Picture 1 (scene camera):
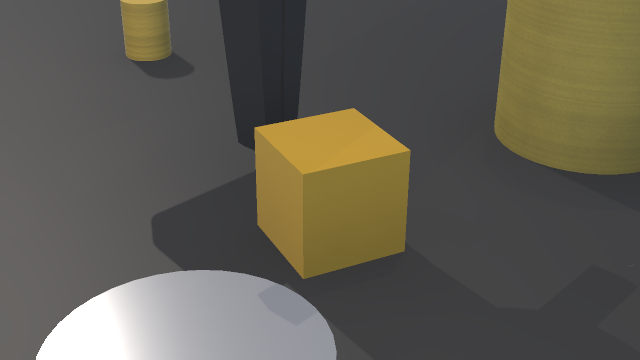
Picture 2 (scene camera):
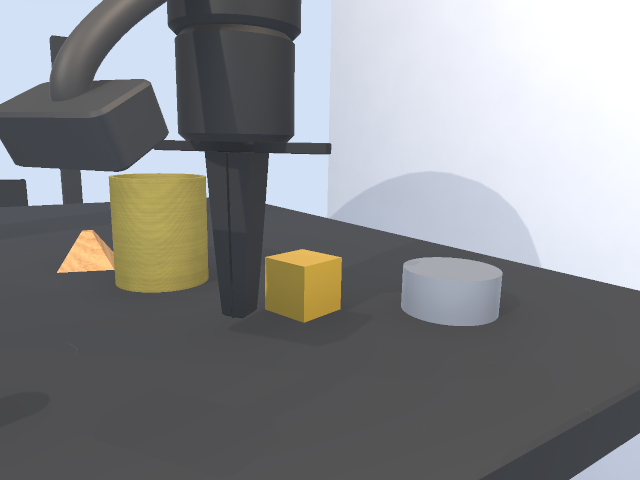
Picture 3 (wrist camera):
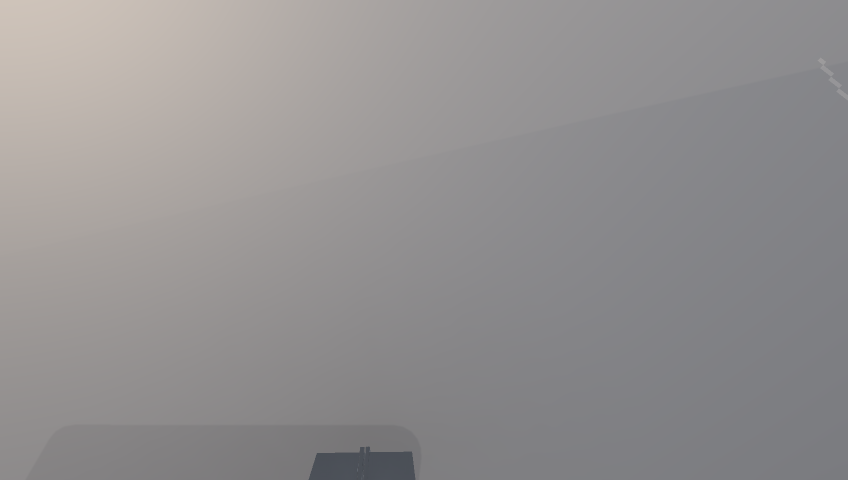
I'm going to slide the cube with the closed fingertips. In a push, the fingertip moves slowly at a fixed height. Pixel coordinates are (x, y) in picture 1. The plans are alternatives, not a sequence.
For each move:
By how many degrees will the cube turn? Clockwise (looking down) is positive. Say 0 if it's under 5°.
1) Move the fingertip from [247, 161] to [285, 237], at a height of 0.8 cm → -55
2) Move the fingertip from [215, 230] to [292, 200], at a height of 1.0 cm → 26
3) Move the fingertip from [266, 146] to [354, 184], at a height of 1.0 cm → 29
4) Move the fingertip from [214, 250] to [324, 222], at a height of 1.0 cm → -21
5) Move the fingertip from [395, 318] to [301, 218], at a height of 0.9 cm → 29
